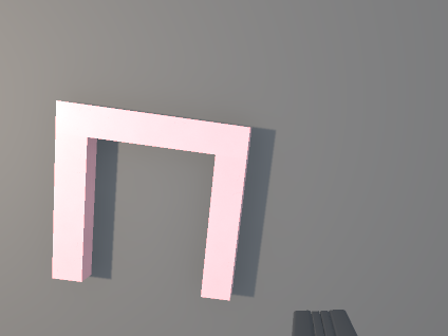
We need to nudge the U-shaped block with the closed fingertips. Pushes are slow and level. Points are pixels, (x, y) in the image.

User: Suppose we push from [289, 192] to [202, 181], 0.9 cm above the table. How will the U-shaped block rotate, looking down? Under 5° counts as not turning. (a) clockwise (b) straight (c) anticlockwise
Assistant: b
